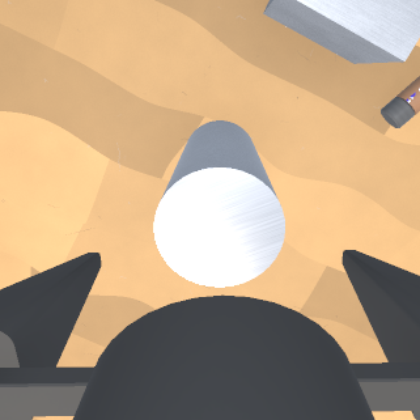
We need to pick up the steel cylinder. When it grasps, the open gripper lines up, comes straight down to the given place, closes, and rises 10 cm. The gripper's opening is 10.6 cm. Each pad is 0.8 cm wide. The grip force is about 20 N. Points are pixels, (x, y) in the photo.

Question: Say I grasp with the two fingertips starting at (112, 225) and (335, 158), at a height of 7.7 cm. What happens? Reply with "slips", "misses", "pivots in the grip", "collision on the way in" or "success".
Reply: success
